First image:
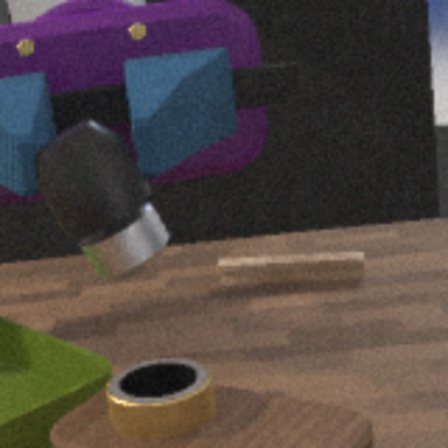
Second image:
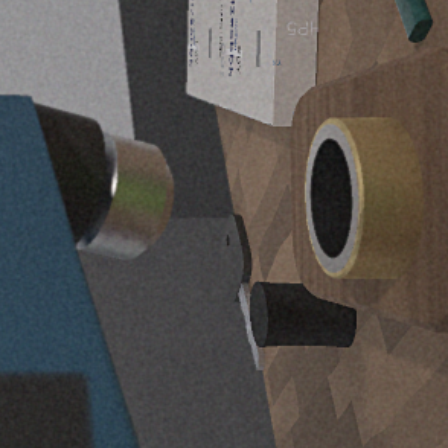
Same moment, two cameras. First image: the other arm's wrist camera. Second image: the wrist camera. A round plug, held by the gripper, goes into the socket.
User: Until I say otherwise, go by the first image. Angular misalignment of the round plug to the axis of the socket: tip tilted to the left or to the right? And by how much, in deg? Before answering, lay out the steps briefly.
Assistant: Tip at (139, 264)
30 mm back along its center line: (74, 153)
If it were straight, that would be at (121, 137)
The difference has a component of 48.8 px to the left
At about 4.48 px/mm, that's 48.8 / 4.48 = 10.9 mm
Its rear end leans asin(10.9 / 30) = 21° that way, so its tip points to the right
So: 21° right
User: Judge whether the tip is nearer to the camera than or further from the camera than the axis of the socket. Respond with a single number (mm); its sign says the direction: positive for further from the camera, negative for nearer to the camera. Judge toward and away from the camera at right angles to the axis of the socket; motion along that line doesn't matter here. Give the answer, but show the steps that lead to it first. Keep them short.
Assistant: The first image: tip at (139, 264), socket at (158, 379)
The second image: tip at (152, 205), socket at (330, 198)
Let g be the gap along the axis, d the offset away from the first image's camera, and s the offset to the right in the first image
s ≈ -0.3 mm
In the first image it looks 26.9 mm out along the axis: 0.91 g + 0.42 d = 26.9
In the second image it looks 1.1 mm across the axis (down is positive): 0.76 d + 0.64 s = 1.1
Solving: g = 28.8 mm, d = 1.7 mm
So: +1.7
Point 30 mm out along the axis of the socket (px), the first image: (140, 262)
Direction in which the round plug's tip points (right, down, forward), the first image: [0.45, 0.82, 0.35]
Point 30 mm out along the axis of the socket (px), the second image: (144, 198)
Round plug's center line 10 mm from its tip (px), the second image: (96, 191)
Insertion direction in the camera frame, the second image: [1.00, 0.00, 0.00]
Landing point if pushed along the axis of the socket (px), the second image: (333, 205)
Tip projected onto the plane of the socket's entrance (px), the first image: (156, 376)
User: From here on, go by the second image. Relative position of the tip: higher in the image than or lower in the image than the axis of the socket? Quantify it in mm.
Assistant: 1.1 mm lower
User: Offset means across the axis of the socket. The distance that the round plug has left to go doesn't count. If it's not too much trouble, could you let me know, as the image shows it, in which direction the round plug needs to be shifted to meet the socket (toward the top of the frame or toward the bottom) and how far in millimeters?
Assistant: Toward the top of the frame, 1.1 mm
